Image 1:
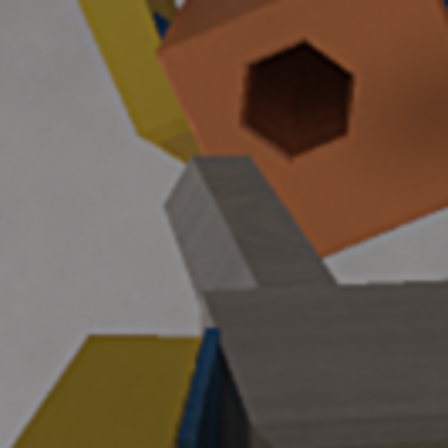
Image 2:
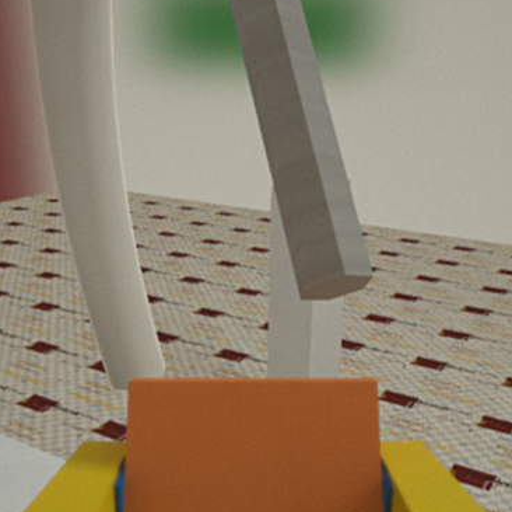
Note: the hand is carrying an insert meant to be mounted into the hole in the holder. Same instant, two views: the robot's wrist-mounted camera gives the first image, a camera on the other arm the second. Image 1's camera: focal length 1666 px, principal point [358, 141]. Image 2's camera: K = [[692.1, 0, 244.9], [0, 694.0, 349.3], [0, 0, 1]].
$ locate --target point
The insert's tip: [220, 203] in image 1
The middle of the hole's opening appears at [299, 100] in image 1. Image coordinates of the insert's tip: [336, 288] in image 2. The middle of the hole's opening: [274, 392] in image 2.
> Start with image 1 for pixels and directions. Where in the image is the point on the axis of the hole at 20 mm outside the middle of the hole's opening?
[292, 148]

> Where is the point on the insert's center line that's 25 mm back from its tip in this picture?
[252, 264]

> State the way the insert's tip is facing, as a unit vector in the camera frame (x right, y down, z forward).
[-0.19, -0.18, 0.97]

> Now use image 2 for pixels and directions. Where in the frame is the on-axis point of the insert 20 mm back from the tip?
[306, 169]

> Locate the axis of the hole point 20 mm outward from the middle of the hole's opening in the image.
[273, 258]

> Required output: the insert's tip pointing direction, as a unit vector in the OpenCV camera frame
[0.21, 0.95, -0.22]

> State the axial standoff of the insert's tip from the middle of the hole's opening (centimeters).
1.65

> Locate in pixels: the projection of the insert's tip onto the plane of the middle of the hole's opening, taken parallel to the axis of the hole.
[339, 396]

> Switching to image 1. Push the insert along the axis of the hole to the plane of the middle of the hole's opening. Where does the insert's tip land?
[232, 160]

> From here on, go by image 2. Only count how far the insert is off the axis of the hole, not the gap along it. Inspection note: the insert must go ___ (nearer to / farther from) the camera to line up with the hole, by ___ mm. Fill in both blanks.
Nearer to, 4.2 mm

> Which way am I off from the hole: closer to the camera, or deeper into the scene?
Deeper into the scene.

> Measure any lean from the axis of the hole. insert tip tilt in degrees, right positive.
12

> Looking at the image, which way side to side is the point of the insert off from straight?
Right

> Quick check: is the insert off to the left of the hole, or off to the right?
It's off to the right.

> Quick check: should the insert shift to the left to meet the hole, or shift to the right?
It should shift to the left.

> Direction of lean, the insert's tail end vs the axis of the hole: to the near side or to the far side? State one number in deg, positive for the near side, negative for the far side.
1
